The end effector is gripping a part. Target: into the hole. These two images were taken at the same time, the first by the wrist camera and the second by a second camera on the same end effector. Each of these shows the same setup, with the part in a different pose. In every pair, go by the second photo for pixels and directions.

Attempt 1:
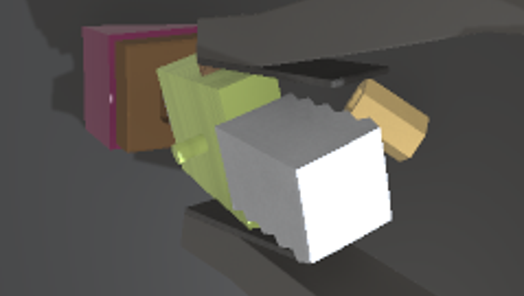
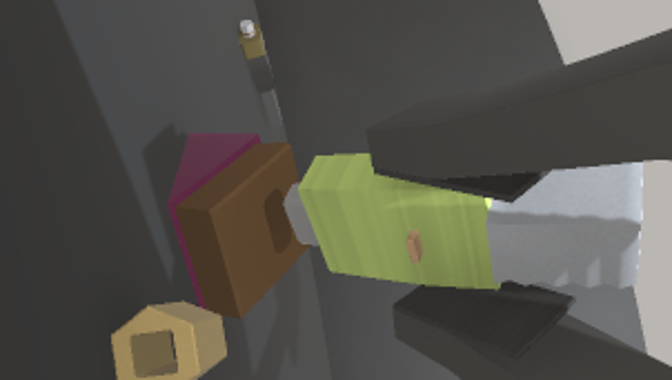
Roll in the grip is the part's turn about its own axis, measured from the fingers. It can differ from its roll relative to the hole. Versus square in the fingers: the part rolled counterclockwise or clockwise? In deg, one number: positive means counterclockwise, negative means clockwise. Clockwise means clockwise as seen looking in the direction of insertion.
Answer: +18.3

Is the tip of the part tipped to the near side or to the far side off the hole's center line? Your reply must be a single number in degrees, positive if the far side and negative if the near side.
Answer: -2.9
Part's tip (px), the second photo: (297, 213)
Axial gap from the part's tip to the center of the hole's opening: 6 mm

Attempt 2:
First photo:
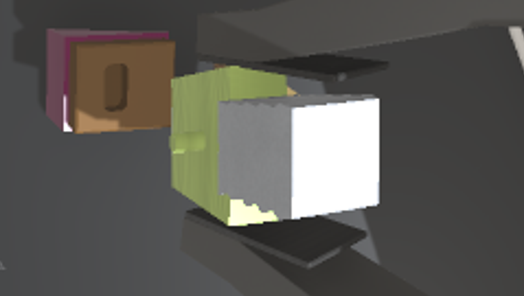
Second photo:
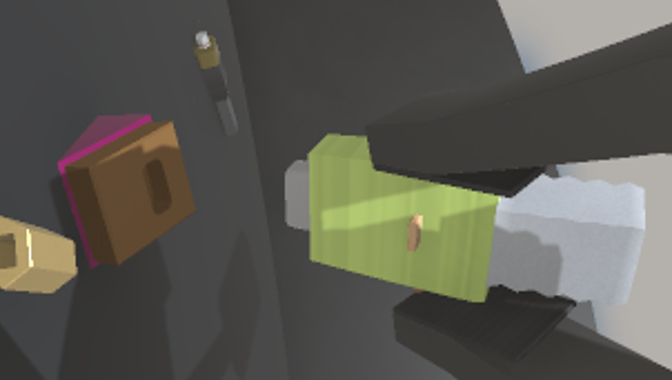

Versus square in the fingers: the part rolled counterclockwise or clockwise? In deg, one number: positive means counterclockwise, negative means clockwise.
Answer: +1.3

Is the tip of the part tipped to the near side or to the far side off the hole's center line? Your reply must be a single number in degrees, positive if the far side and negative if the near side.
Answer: -9.3
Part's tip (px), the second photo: (292, 193)
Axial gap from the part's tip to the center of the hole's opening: 49 mm

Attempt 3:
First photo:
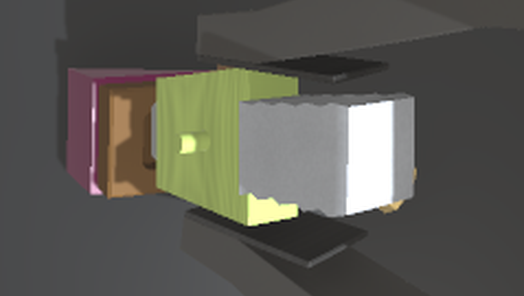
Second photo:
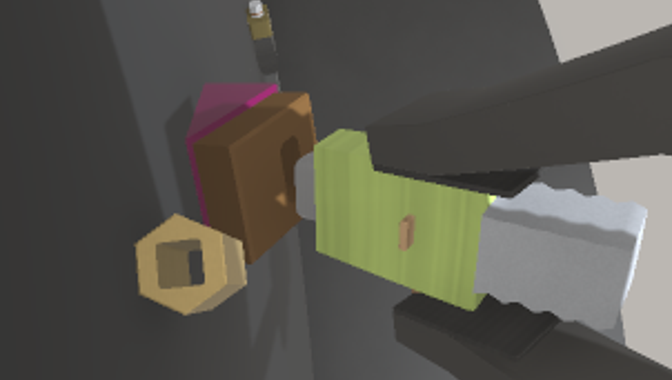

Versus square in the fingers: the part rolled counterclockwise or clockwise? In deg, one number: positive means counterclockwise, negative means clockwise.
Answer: -0.7

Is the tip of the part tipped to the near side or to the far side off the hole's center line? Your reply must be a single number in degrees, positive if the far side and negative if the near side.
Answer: +2.2
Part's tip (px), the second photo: (304, 184)
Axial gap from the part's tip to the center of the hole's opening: 3 mm

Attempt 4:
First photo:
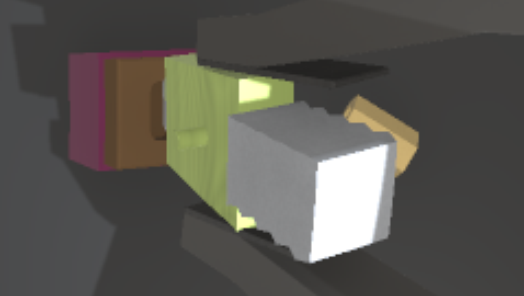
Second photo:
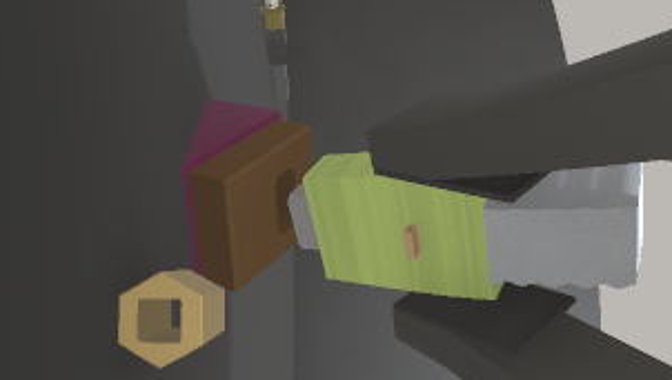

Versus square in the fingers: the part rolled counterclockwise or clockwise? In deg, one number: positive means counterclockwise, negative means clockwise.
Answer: +5.1
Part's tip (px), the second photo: (301, 216)
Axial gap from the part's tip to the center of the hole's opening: 5 mm
